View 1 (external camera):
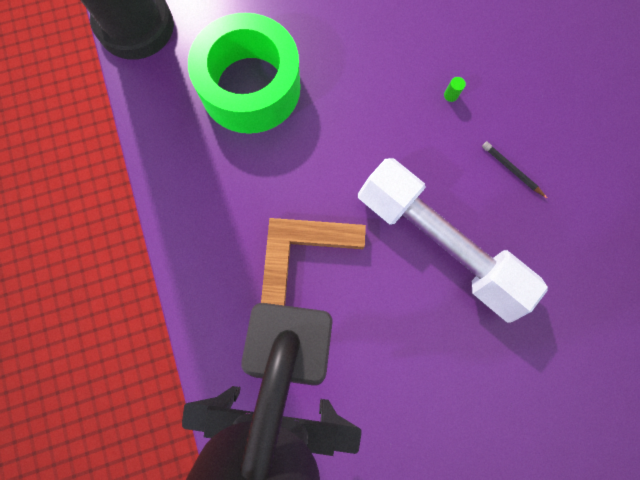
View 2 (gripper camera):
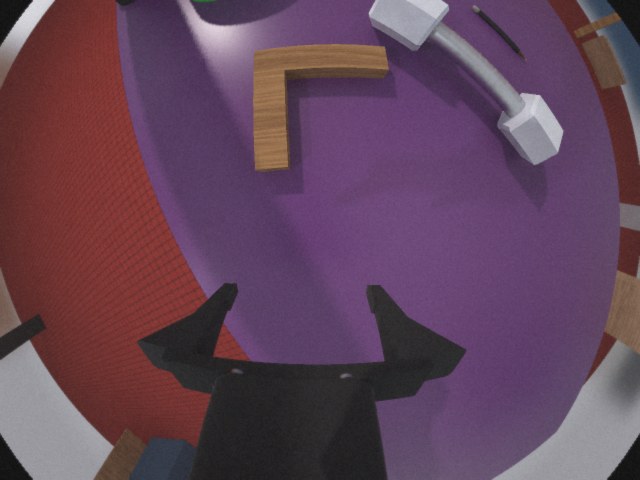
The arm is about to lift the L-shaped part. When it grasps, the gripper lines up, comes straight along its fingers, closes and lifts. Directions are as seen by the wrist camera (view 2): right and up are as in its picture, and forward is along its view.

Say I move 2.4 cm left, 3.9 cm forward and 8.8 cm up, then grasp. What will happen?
It's held firmly, and lifts cleanly.

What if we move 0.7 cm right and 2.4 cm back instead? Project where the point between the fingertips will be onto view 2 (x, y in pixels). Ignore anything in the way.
(313, 301)

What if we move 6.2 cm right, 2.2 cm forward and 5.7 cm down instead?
(396, 359)

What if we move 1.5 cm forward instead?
(303, 283)

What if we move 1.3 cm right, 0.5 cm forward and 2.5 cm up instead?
(325, 240)

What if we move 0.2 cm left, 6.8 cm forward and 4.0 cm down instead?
(305, 318)

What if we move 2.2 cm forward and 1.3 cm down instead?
(304, 302)

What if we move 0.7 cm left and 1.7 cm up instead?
(287, 256)

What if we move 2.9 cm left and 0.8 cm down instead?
(247, 301)
